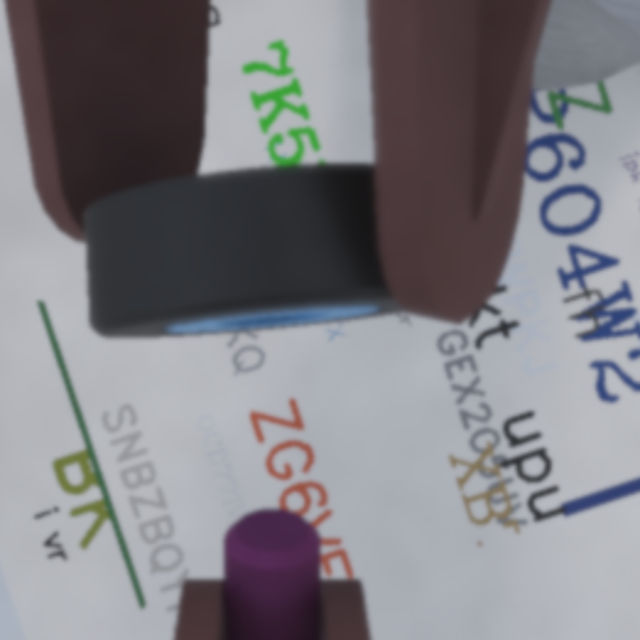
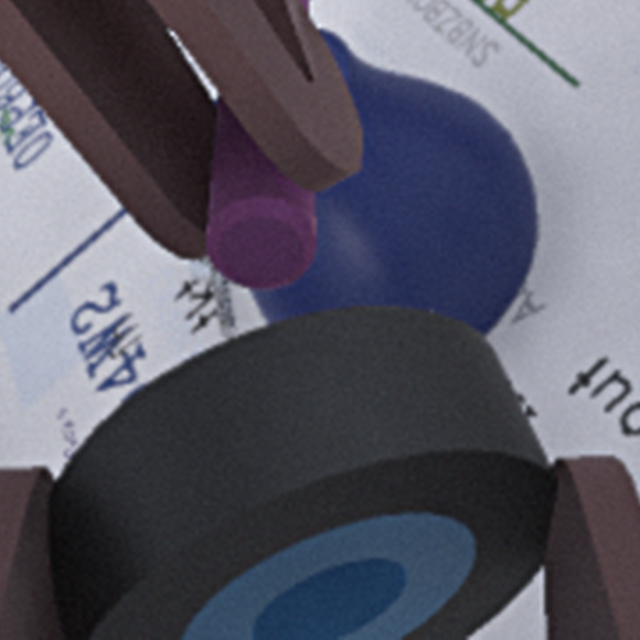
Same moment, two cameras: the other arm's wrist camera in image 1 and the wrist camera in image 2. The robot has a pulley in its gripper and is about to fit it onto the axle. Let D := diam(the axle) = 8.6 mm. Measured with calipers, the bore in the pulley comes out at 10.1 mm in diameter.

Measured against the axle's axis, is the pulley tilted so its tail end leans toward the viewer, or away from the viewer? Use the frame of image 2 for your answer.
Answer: Away
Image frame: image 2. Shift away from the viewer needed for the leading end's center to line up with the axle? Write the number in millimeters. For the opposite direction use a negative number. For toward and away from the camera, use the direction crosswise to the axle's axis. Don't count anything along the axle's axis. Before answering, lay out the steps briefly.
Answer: Image 2: leading end at [278, 451], axle at [260, 252]
Image 1: leading end at [273, 320], axle at [272, 528]
Let g be the gap along the axis, d the offset away from image 2's camera, and s the offset to the right in image 2
s ≈ 1.5 mm
In image 2 it looks 12.6 mm out along the axis: 0.6 g + 0.8 d - 0.01 s = 12.6
In image 1 it looks 16.8 mm out along the axis: 0.85 g + 0.44 d + 0.3 s = 16.8
Solving: g = 18.1 mm, d = 2.2 mm
Answer: -2.2
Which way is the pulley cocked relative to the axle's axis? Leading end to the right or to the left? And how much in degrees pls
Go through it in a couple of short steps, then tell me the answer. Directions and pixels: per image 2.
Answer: Leading end at [278, 451]
10 mm back along its center line: [328, 600]
If it were straight, that would be at [277, 576]
The difference has a component of 52.1 px to the right
At about 16.53 px/mm, that's 52.1 / 16.53 = 3.2 mm
Its tail end leans asin(3.2 / 10) = 19° that way, so its leading end points to the left
Answer: Left, 19°
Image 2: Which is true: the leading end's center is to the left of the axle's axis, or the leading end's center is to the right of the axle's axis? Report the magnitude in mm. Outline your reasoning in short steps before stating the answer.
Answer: Leading end at [278, 451], axle at [260, 252]
Gap along the axis ≈ 18.1 mm
Pushed straight on, it lands at [279, 277]
Its miss has a component of 19.0 px to the right
Scale that way ≈ 12.95 px/mm
Offset = 19.0 / 12.95 = 1.5 mm
Answer: Right, 1.5 mm
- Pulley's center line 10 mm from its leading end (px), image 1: [262, 206]
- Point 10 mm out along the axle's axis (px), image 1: [272, 421]
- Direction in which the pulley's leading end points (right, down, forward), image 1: [0.10, 0.96, -0.27]
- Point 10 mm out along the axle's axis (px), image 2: [258, 340]
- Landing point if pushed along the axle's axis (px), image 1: [273, 511]
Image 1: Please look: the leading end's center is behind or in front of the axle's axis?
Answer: Behind
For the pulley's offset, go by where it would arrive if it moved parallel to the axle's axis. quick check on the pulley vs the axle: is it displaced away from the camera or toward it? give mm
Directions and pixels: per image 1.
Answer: away from the camera, 2.7 mm
